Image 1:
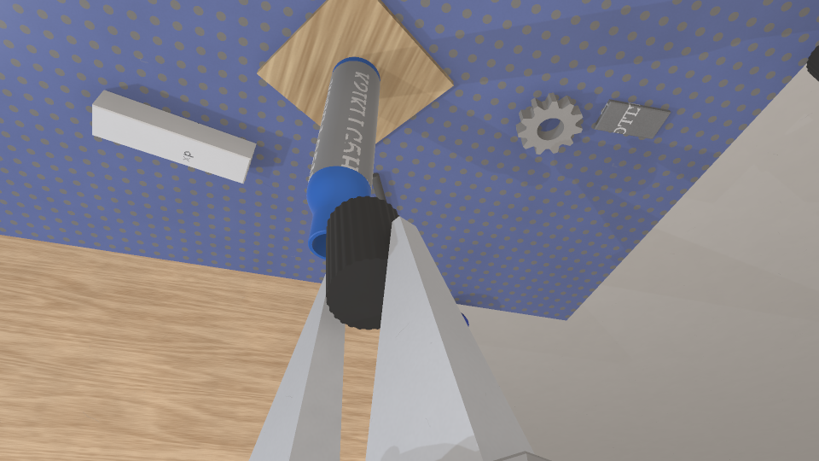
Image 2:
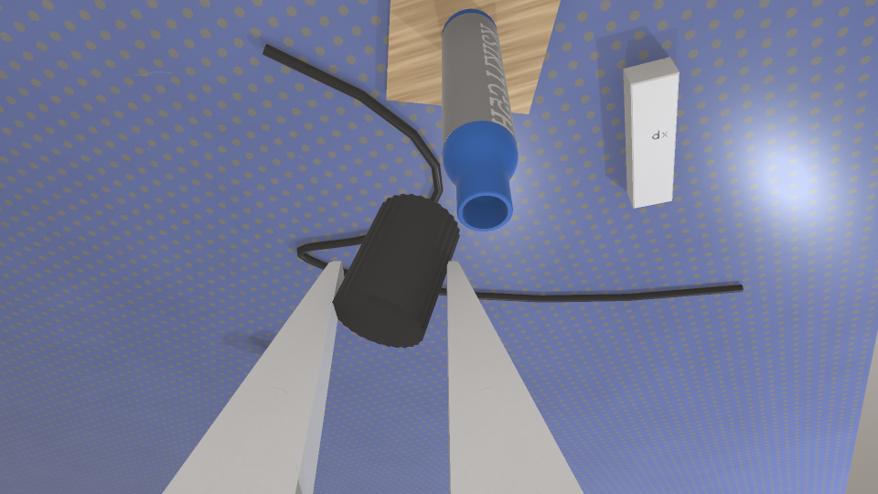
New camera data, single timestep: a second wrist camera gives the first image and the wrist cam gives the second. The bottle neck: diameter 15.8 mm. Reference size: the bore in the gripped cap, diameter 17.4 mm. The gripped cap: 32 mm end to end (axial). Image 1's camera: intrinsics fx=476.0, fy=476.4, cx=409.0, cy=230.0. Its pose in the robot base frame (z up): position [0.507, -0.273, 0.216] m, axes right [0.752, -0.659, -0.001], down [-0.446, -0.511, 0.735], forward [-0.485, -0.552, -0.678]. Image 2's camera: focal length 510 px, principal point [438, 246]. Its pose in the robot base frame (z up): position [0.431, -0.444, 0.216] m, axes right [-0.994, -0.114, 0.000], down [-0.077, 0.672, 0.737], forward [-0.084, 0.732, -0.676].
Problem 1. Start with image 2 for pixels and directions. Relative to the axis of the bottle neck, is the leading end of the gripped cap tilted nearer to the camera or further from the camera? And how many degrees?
nearer, 3°
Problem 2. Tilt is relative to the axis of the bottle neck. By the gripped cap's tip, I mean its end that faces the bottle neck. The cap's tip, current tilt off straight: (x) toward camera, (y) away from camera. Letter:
x
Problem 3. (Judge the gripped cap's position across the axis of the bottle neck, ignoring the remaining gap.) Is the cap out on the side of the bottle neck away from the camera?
No
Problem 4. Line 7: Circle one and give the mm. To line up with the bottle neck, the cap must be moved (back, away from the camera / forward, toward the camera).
Back, away from the camera, 0.7 mm
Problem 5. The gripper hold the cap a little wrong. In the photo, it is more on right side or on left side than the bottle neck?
Left side
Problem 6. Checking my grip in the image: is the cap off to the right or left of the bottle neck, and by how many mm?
Left, 18.4 mm
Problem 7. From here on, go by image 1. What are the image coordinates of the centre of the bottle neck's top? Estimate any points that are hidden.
[331, 246]
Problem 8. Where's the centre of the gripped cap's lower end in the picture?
[364, 229]
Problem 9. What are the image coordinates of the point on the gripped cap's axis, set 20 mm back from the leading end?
[369, 267]
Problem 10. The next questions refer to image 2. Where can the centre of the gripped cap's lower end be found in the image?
[419, 224]
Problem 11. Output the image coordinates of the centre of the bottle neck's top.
[485, 212]
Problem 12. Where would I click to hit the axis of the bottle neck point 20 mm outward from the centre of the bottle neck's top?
[489, 266]
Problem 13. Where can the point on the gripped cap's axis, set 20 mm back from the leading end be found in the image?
[394, 282]
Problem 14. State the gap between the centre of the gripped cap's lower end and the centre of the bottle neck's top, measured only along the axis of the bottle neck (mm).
4.8 mm
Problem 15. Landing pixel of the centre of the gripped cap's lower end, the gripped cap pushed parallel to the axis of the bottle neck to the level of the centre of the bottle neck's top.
[419, 212]
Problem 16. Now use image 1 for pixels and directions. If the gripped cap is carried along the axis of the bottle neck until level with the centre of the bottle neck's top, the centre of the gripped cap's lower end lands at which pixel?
[365, 218]
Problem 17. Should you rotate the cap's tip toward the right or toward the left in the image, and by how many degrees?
Toward the right, 6°
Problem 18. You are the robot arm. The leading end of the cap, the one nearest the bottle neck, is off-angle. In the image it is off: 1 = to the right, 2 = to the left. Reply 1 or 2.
2
